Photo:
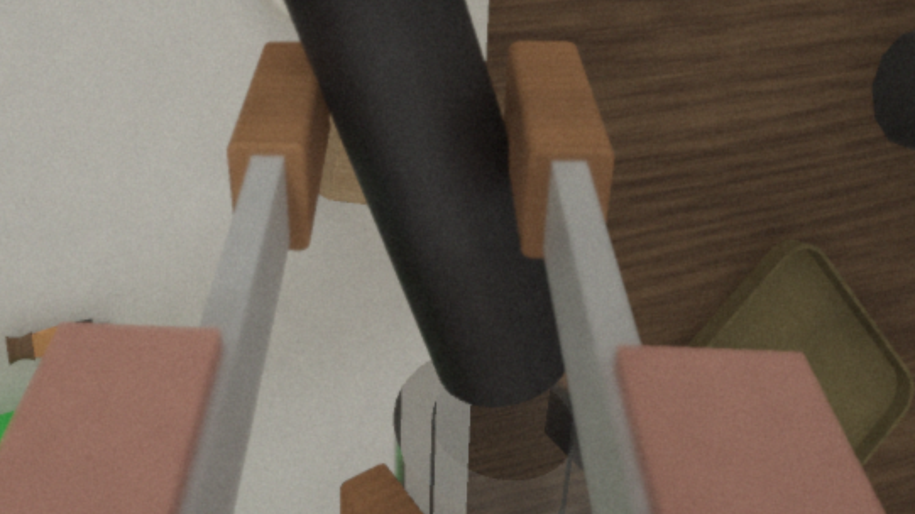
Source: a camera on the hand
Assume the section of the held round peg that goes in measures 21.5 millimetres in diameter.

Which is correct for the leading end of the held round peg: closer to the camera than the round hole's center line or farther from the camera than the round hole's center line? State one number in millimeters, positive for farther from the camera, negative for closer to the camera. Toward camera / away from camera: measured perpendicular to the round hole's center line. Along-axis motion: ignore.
0

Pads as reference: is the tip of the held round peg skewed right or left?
Right

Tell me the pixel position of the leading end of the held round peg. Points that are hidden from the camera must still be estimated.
(506, 362)

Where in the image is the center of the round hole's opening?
(502, 422)

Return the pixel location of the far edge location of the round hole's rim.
(506, 372)

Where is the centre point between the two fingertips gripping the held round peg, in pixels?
(416, 89)

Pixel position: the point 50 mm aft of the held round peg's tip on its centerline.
(408, 92)

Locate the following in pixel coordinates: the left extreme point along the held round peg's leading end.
(452, 366)

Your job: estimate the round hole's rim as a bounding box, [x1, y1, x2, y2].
[432, 371, 575, 480]

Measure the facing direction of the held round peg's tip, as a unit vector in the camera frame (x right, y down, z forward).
[0.35, 0.83, 0.42]

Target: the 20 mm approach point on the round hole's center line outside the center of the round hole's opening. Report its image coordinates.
(509, 328)

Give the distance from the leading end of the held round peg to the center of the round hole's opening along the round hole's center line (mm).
13 mm

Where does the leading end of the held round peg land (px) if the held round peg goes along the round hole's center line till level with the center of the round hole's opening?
(502, 420)

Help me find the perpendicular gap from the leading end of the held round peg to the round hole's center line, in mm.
0 mm
